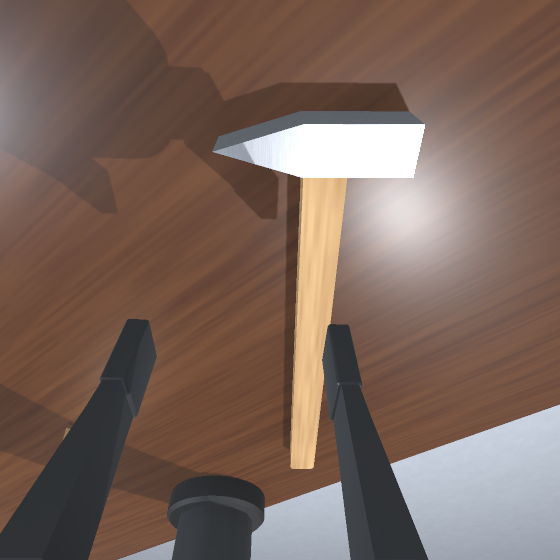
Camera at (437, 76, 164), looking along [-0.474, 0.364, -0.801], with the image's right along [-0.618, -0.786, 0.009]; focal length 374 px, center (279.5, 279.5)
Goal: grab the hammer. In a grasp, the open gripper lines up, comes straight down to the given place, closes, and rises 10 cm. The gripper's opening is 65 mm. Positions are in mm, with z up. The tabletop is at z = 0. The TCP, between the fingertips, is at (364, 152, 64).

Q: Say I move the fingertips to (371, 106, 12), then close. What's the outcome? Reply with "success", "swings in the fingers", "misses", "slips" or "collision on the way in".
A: success

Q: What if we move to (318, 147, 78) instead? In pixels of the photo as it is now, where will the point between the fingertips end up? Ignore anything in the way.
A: (321, 425)

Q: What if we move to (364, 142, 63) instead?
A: (258, 327)

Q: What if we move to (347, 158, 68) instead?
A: (254, 379)

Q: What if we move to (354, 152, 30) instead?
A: (259, 300)

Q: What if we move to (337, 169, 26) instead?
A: (256, 331)

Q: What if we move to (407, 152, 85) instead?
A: (131, 311)

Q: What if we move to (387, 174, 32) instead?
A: (173, 283)
